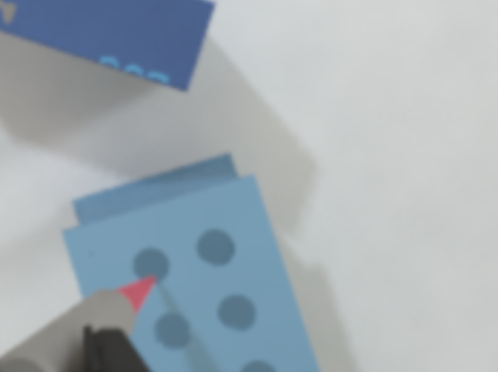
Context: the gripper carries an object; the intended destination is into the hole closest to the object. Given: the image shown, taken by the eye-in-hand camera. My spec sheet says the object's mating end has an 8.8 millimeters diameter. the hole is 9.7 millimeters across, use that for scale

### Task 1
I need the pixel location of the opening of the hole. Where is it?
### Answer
(151, 266)

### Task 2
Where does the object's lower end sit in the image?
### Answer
(152, 279)

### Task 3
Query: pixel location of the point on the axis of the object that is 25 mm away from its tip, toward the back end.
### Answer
(133, 295)

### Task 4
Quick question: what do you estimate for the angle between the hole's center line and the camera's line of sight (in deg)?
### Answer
13.7

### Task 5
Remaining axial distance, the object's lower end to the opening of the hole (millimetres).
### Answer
Can't tell exactly from nearly end-on: probably 0 to 17 mm. A look from the side would settle it.

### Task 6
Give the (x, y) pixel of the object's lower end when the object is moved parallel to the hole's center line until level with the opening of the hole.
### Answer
(152, 274)

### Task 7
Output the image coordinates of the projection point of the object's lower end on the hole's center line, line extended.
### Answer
(152, 271)

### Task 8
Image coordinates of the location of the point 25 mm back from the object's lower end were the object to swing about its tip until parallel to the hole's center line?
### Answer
(156, 307)

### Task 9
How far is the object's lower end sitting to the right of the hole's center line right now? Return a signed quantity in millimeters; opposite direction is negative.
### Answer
0.2

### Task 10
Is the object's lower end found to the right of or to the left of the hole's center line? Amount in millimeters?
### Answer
0.2 mm right

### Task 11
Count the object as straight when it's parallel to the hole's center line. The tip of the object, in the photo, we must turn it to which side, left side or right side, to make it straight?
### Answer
left

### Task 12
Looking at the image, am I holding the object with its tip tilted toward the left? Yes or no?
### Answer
No

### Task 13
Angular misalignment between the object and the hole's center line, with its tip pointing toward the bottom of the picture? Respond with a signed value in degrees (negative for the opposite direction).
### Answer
5.3

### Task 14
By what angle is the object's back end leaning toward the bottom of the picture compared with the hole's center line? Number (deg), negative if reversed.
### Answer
-5.3

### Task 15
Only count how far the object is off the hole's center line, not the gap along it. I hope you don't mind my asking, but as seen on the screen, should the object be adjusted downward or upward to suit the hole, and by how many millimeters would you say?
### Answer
Upward, 1.9 mm

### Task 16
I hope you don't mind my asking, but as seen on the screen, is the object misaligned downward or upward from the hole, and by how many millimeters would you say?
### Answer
Downward, 1.9 mm
